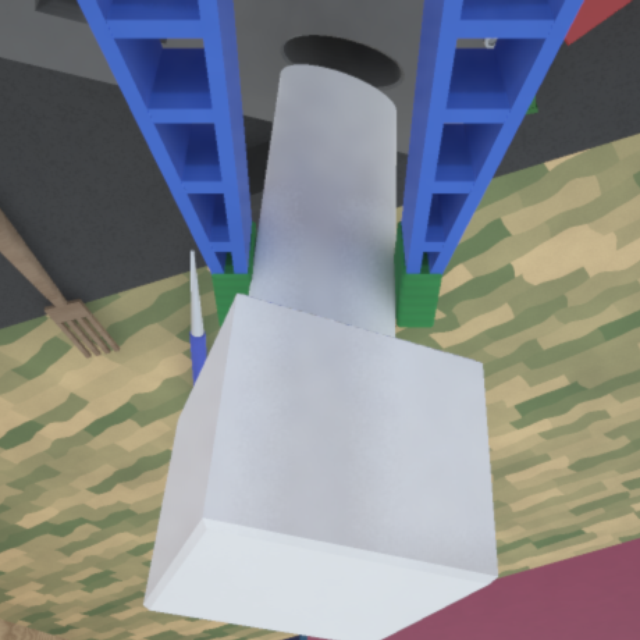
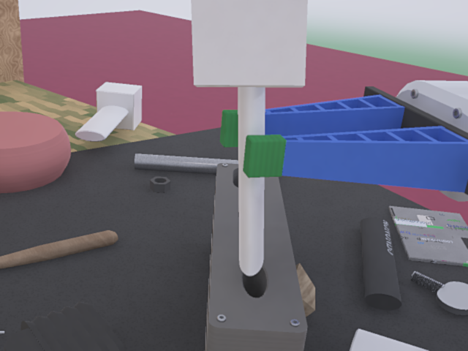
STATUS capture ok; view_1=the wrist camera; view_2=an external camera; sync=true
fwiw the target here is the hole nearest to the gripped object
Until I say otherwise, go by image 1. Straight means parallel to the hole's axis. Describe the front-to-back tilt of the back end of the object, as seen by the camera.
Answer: Leaning away from the camera

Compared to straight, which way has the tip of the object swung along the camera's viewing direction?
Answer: Toward the camera

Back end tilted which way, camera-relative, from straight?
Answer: Away from the camera.

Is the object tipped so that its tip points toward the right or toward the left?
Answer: Its tip points toward the right.

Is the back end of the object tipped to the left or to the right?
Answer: left

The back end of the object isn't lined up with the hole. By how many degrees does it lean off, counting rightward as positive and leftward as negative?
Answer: -5°

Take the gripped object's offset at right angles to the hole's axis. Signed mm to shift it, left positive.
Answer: -1.5 mm

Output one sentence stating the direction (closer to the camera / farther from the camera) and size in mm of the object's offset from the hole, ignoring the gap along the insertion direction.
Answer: The object is 2.0 mm farther from the camera.

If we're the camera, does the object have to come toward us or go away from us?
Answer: toward us

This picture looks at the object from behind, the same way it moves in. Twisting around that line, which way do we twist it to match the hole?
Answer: Counterclockwise.

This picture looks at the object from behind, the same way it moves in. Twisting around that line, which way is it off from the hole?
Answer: Clockwise.

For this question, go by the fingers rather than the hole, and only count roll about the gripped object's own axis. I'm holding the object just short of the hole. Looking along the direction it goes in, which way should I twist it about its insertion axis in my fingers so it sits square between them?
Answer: Counterclockwise

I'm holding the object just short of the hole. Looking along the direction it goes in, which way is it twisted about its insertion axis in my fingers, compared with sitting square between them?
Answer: Clockwise

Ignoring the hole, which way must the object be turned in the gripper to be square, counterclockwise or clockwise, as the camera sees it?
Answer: It must be turned counterclockwise in the gripper.
